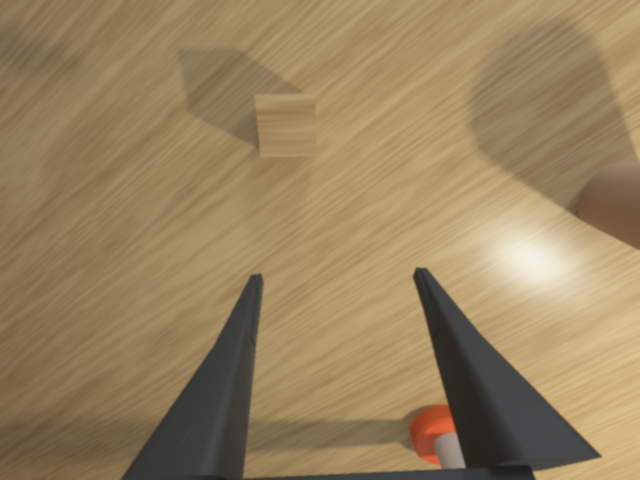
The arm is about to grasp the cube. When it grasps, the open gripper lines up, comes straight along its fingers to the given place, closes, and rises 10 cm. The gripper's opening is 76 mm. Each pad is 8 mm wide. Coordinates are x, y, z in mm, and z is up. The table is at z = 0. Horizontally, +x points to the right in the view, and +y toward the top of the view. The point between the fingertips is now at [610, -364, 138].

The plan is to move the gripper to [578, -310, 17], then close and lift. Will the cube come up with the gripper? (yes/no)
yes

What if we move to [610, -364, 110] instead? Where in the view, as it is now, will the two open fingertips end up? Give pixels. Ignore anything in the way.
[270, 254] and [398, 249]

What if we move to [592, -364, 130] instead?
[231, 270] and [375, 264]

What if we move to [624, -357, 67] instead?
[298, 222] and [402, 218]

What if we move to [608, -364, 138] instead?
[258, 277] and [409, 271]
